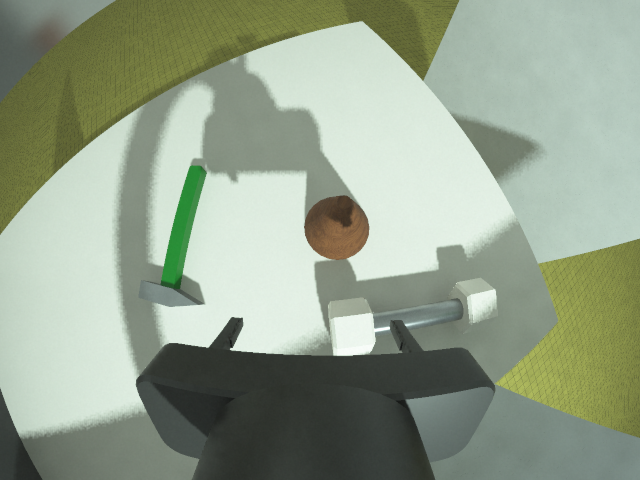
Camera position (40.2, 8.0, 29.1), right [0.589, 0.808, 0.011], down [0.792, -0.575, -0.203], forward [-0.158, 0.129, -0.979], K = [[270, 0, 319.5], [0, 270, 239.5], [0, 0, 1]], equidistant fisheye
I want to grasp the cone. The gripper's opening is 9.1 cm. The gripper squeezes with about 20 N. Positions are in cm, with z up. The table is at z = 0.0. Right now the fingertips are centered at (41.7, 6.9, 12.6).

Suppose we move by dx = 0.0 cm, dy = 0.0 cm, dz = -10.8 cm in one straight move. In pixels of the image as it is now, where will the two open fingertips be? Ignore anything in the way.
(271, 311) and (361, 313)

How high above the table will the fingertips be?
1.8 cm

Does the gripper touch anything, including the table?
Yes
